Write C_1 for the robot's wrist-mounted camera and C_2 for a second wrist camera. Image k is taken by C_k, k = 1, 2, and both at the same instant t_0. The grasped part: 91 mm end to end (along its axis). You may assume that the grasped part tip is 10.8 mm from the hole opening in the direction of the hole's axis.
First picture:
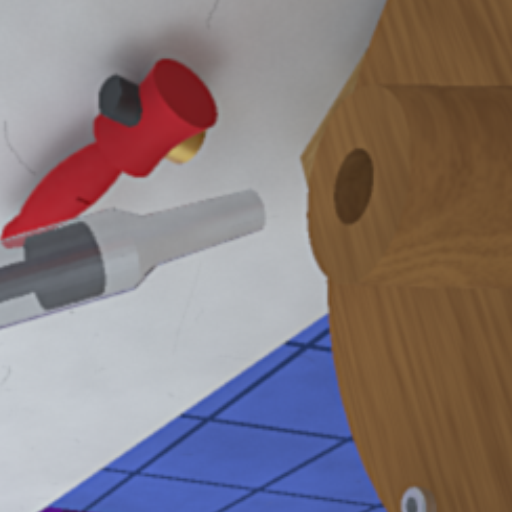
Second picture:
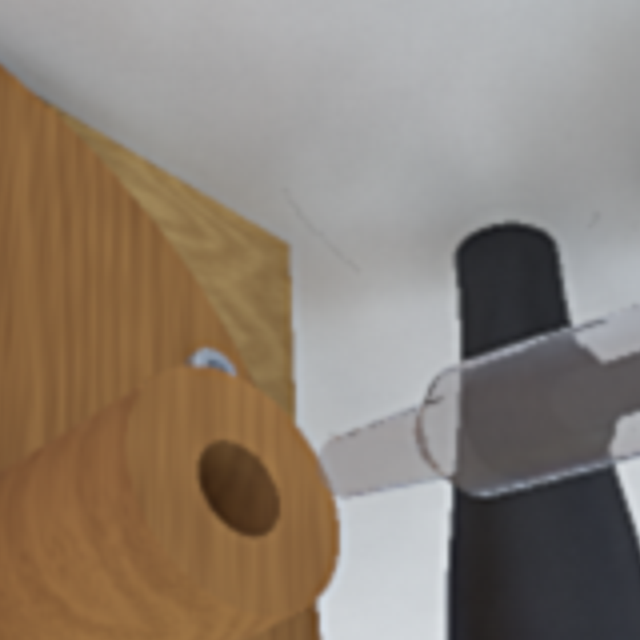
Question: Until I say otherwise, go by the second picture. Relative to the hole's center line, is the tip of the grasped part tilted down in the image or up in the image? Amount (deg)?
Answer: Up, 8°
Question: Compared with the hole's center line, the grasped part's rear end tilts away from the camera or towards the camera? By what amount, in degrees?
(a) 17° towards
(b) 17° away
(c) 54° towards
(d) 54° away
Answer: a
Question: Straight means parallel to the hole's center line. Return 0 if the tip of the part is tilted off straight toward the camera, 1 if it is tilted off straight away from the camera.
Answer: 1
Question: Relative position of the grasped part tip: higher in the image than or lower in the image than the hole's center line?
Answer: Lower
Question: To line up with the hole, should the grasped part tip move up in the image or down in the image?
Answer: Up
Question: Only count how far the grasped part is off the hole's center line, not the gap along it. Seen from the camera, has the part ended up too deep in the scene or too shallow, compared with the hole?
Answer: Too shallow
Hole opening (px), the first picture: [353, 186]
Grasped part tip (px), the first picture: [254, 210]
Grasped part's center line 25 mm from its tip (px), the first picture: [29, 276]
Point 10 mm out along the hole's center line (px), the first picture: [257, 184]
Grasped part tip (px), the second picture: [343, 467]
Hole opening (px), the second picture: [239, 488]
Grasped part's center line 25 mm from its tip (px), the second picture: [581, 398]
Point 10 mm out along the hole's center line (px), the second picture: [334, 434]
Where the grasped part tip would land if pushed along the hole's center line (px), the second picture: [239, 525]
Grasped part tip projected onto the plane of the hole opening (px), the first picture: [359, 212]
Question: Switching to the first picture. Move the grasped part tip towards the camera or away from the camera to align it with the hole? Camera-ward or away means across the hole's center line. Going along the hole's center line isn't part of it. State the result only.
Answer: Away
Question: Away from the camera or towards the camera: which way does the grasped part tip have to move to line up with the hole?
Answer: Away
